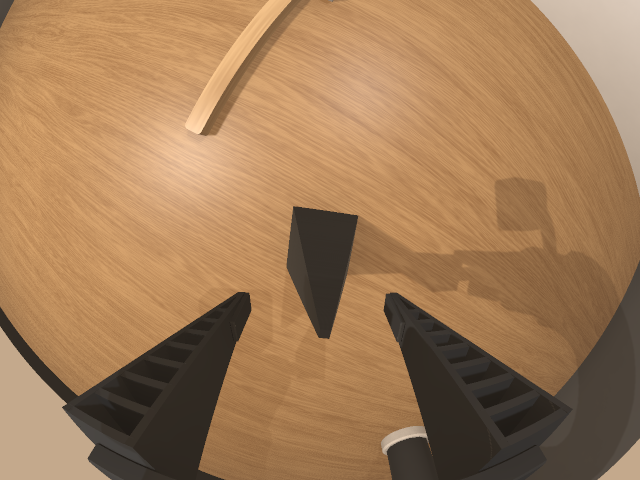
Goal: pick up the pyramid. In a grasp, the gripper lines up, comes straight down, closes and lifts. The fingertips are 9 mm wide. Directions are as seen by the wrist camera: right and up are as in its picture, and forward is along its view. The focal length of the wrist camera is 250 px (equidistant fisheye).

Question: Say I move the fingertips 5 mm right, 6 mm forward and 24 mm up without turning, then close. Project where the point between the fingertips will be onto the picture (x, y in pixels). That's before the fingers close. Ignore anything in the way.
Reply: (329, 246)

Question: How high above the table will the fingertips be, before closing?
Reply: 112 mm

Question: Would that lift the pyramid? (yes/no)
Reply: no

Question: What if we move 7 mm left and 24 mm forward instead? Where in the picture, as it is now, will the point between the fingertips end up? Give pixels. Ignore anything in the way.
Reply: (304, 291)

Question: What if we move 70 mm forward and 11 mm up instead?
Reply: (319, 262)

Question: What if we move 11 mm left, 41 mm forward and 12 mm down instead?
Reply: (299, 305)

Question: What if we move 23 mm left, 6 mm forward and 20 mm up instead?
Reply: (268, 255)
